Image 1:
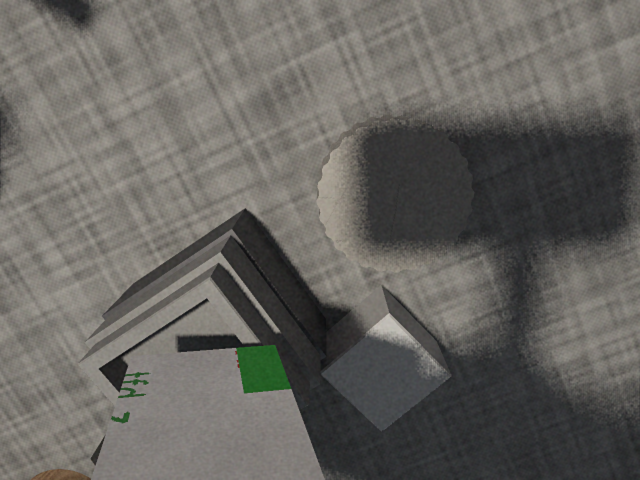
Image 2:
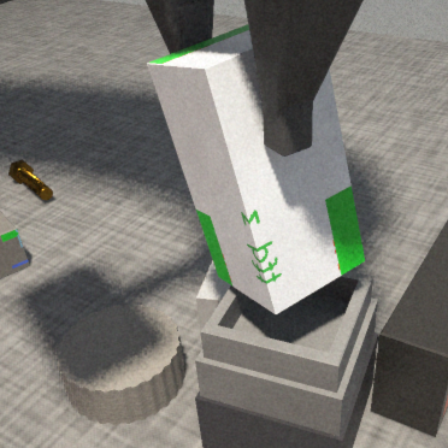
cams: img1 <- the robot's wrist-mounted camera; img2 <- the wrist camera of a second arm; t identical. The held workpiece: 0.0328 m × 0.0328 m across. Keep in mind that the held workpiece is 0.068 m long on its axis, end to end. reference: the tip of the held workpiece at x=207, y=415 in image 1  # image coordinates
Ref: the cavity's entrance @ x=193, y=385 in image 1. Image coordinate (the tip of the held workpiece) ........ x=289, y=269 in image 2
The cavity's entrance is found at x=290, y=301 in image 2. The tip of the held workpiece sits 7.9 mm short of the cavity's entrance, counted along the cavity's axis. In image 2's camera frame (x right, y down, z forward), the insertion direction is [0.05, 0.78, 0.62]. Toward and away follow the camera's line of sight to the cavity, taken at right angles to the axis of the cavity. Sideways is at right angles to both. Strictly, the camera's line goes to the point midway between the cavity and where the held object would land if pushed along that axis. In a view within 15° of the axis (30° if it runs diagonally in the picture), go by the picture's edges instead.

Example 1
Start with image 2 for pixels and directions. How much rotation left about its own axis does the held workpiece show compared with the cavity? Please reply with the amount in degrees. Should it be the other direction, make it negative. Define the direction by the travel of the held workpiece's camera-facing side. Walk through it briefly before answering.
Across its leading end, its midline runs from x=245, y=294 to x=330, y=246
Matched to the cavity, that would run from x=270, y=301 to x=305, y=242
So it's rolled about 35° left
Answer: 35
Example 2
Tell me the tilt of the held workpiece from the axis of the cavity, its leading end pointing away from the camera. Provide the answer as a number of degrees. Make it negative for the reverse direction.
-7
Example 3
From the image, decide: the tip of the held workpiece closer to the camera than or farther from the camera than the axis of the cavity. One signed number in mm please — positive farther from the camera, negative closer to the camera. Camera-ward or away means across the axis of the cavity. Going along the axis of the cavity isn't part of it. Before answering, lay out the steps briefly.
Image 2: leading end at x=289, y=269, cavity at x=290, y=301
Image 1: leading end at x=207, y=415, cavity at x=193, y=385
Let g be the gap along the axis, d the offset away from image 2's camera, and s the offset to the right in image 2
s ≈ -0.4 mm
In image 2 it looks 9.8 mm out along the axis: 0.76 g + 0.65 d = 9.8
In image 1 it looks 5.8 mm across the axis (right is positive): 0.98 d - 0.22 s = 5.8
Solving: g = 7.9 mm, d = 5.8 mm
Answer: 5.8
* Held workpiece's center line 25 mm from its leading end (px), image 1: x=209, y=476
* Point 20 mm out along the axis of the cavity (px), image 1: x=172, y=434
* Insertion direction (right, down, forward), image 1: [0.01, -0.28, 0.96]
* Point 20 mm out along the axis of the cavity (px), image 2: x=290, y=248
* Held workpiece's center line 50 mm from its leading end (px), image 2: x=247, y=111
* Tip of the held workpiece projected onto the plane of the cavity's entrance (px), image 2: x=289, y=289
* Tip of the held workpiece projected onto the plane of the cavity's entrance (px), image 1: x=214, y=396
